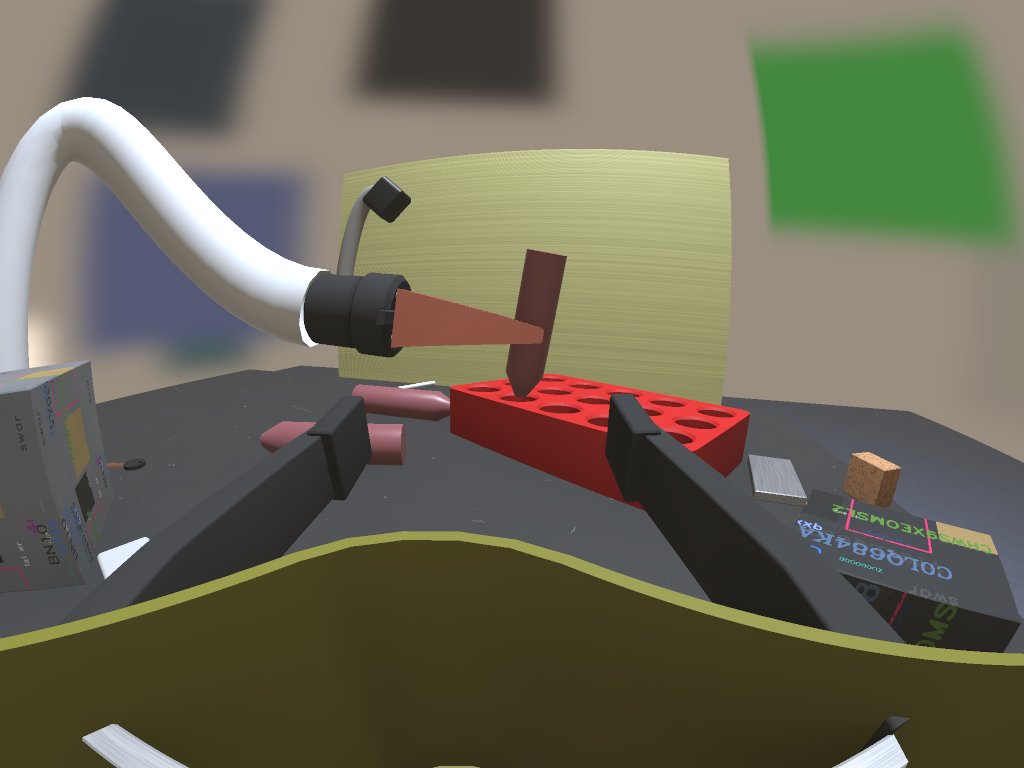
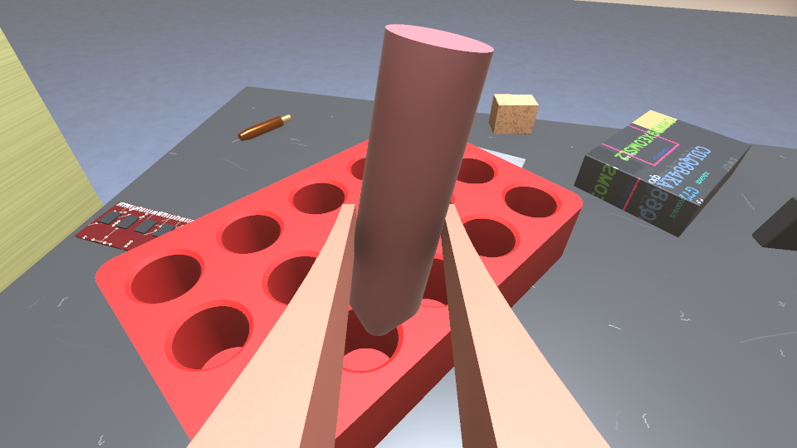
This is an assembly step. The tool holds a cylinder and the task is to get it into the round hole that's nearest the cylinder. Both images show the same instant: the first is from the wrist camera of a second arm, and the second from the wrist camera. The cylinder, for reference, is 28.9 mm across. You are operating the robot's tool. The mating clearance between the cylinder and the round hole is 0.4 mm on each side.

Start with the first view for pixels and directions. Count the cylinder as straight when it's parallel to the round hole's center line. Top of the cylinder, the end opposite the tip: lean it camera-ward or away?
Away
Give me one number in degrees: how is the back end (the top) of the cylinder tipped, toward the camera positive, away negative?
+9°
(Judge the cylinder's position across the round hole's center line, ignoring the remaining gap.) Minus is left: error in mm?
1.7 mm
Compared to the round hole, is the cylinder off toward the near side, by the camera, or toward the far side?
Toward the near side, 5.9 mm.
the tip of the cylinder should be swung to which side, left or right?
right
